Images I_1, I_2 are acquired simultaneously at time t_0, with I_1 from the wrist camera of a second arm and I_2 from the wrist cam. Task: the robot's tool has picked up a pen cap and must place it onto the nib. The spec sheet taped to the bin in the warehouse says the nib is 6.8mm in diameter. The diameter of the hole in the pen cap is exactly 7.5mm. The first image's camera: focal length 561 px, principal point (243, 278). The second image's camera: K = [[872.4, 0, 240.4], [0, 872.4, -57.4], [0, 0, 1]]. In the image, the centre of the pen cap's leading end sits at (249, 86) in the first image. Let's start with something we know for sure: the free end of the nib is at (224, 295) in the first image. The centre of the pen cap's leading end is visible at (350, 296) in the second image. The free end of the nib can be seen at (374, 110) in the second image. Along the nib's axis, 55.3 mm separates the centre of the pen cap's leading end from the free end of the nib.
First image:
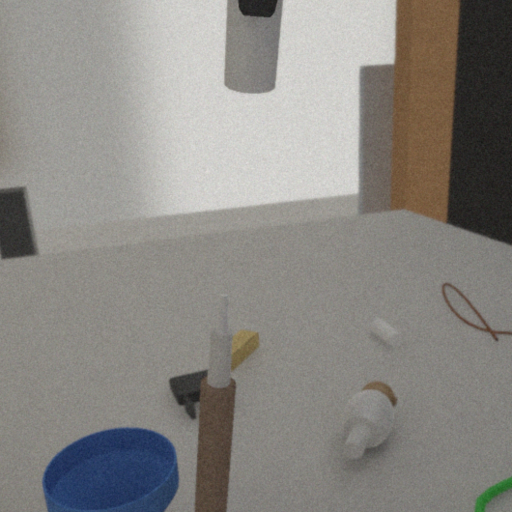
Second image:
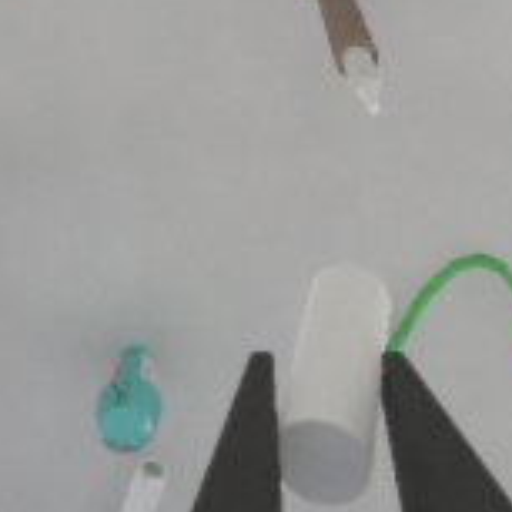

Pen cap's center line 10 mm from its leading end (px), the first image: (252, 38)
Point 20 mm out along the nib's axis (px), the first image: (228, 225)
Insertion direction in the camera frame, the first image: [-0.07, 0.93, 0.36]
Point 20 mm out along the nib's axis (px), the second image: (390, 157)
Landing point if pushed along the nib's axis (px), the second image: (317, 126)
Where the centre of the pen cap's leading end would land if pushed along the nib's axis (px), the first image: (233, 313)
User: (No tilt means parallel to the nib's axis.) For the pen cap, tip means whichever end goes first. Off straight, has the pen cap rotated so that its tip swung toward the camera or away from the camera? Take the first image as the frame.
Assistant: Away from the camera
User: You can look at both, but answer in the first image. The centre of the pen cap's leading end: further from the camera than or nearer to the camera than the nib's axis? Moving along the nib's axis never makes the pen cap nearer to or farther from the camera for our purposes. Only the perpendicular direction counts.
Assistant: Nearer
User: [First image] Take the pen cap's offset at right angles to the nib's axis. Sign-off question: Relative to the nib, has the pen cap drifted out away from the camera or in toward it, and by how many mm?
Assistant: In toward the camera, 12 mm
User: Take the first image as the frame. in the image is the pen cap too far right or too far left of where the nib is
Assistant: too far right
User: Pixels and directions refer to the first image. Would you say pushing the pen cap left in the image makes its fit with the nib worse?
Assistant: No
